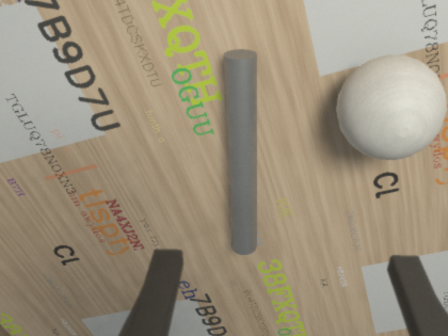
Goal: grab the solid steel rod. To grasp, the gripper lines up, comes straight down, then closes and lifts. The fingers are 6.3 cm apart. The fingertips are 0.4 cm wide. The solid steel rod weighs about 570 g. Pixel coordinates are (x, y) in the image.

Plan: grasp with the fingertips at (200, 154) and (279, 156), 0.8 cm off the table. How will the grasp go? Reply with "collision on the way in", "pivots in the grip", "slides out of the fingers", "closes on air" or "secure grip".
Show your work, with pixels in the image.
Way in: clear.
The fingers overlap it by 1.5 cm from their tips.
Width at the pads: 2.3 cm
Once gripped, the pads press on it head-on.
Weight: about 570 g
Center of mass: (242, 163), 0.6 cm horizontally from the middle of where it's gripped
The pads can hold that.
Answer: secure grip
